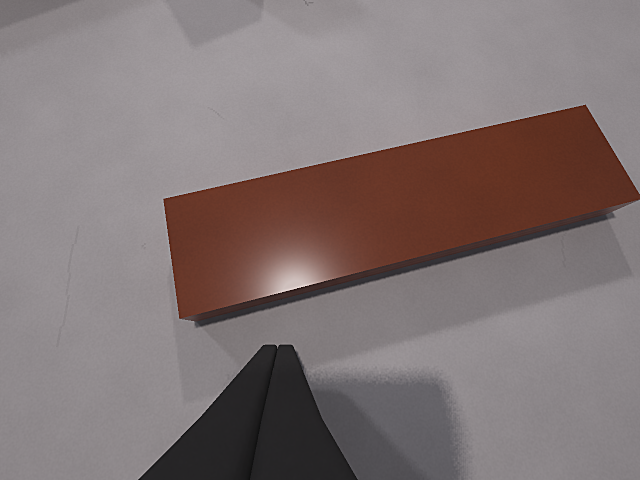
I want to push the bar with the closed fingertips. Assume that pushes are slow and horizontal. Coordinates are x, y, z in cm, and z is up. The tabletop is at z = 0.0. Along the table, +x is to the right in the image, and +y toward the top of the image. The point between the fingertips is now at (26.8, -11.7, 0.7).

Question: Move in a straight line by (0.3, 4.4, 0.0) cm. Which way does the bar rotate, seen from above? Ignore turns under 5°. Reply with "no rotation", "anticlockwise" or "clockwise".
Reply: clockwise
